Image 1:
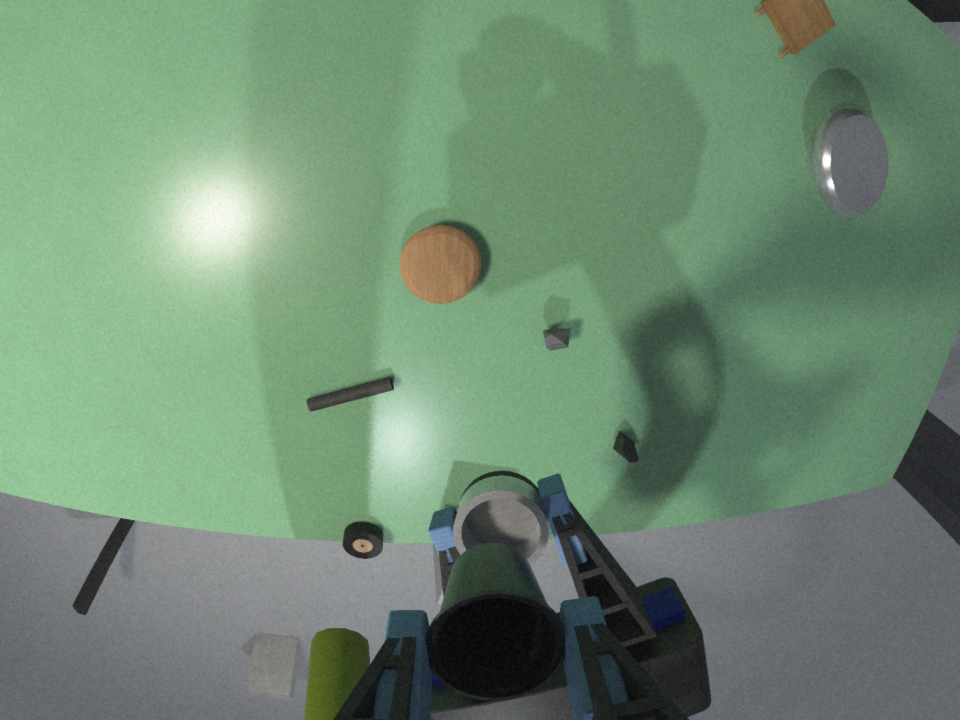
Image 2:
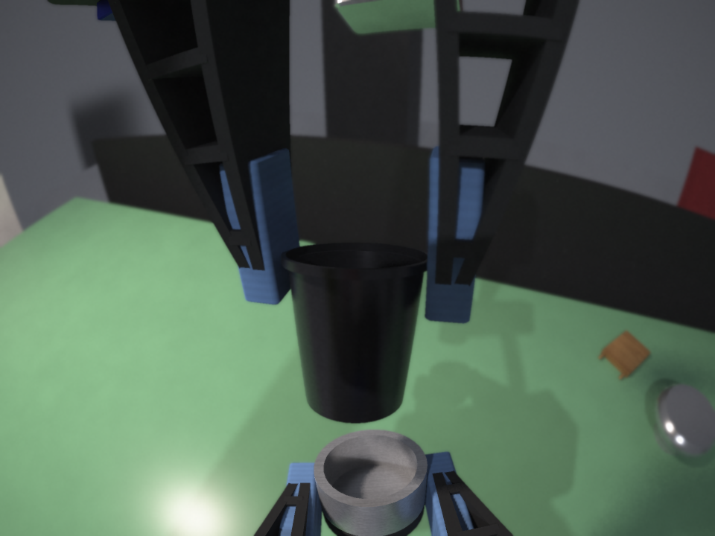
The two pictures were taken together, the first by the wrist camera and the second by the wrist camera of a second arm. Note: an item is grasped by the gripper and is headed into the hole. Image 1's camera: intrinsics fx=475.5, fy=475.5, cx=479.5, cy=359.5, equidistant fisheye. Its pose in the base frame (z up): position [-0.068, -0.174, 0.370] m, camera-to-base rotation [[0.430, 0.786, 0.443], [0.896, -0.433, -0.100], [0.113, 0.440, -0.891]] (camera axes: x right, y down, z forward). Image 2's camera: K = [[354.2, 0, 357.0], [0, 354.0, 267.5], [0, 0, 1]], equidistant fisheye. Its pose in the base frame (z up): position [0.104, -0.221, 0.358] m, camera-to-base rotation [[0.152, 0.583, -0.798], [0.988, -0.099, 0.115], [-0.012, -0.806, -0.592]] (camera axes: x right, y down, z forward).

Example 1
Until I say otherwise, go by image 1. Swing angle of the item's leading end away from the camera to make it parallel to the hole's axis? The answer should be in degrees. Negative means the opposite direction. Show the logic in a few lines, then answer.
Leading end at [491, 579]
30 mm back along its center line: [495, 632]
If it were straight, that would be at [486, 636]
The difference has a component of 4.2 px closer to the camera
At about 2.81 px/mm, that's 4.2 / 2.81 = 1.5 mm
Its tail end leans asin(1.5 / 30) = 3° that way, so its leading end points farther from the camera
=> -3
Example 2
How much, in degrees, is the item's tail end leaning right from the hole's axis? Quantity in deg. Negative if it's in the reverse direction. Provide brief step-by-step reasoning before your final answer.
Leading end at [491, 579]
30 mm back along its center line: [495, 632]
If it were straight, that would be at [486, 636]
The difference has a component of 8.3 px right
At about 3.81 px/mm, that's 8.3 / 3.81 = 2.2 mm
Its tail end leans asin(2.2 / 30) = 4° that way, so its leading end points left
=> +4
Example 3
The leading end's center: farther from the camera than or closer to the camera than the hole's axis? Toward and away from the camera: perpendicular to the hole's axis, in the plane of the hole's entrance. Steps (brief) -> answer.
Image 1: leading end at [491, 579], hole at [500, 534]
Image 2: leading end at [354, 394], hole at [370, 464]
Let g be the gap along the axis, d the offset away from image 1's camera, and s the offset to the right in image 1
s ≈ -2.1 mm
In image 1 it looks 14.8 mm out along the axis: 0.45 g + 0.89 d + 0.01 s = 14.8
In image 2 it looks 19.4 mm out along the axis: 0.7 g - 0.66 d - 0.27 s = 19.4
Solving: g = 28.9 mm, d = 2.1 mm
=> Farther
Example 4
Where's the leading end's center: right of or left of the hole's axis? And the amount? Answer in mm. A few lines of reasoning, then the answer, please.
Leading end at [491, 579], hole at [500, 534]
Gap along the axis ≈ 28.7 mm
Pushed straight in, it lands at [494, 539]
Its miss has a component of 5.7 px left
Scale that way ≈ 2.68 px/mm
Offset = 5.7 / 2.68 = 2.1 mm
=> 2.1 mm left
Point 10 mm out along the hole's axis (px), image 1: [500, 546]
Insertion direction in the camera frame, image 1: [0.06, -0.10, 0.99]
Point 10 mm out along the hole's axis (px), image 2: [368, 441]
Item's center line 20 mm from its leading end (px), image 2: [355, 326]
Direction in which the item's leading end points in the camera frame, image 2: [-0.02, 0.98, 0.21]
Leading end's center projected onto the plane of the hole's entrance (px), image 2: [361, 467]
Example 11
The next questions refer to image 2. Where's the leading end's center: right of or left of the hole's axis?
Left
